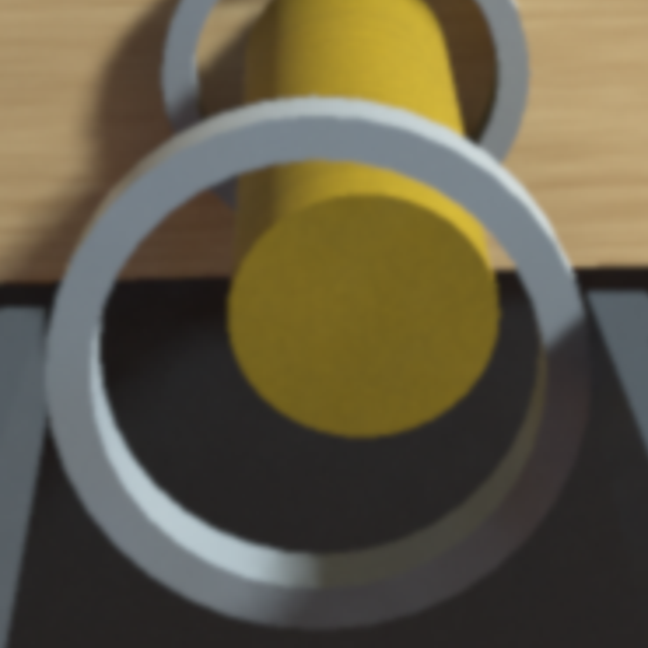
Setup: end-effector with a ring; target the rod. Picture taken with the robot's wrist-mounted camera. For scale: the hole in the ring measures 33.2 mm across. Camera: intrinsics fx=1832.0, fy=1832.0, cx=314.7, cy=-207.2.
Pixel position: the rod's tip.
[363, 317]
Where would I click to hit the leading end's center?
[318, 350]
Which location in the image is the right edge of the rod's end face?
[498, 310]
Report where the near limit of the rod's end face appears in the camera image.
[358, 194]
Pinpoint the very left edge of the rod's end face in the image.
[229, 323]
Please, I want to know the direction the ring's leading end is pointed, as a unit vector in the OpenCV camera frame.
[0.00, -0.15, 0.99]
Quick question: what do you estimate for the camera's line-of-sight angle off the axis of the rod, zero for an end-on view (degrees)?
30.4°
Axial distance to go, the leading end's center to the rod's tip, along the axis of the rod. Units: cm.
1.22 cm
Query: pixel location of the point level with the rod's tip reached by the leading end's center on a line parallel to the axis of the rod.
[316, 269]
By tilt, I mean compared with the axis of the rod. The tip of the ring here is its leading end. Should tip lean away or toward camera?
toward
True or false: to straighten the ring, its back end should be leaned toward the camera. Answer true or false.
false
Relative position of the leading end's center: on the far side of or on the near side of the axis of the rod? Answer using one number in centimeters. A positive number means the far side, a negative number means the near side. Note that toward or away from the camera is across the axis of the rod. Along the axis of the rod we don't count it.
-0.46
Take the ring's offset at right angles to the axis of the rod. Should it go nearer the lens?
No
